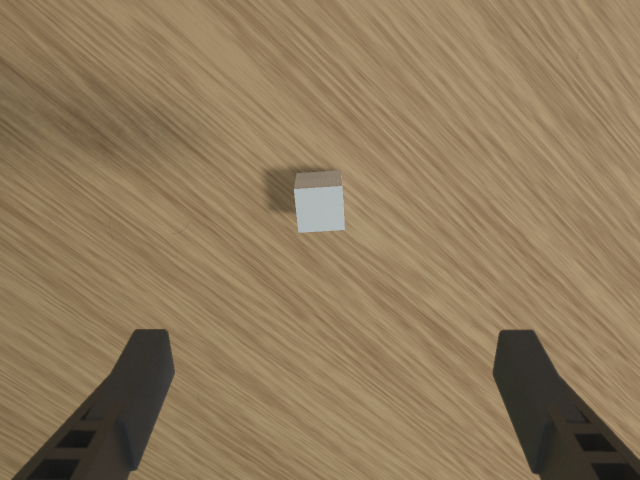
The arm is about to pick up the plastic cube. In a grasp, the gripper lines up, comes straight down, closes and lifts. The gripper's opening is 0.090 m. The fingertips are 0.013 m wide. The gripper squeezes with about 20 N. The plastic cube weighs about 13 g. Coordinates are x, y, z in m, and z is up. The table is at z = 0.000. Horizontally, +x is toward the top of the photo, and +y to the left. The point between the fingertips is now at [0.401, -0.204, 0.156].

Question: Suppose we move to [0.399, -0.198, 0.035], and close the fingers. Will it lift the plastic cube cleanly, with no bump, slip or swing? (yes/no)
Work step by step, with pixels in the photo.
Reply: Open fingertips: [226, 197] and [413, 197]
Their height above the table: 0.035 m
Way in: clear.
Between the pads: nothing. They close 0.010 m short of it.
Answer: no
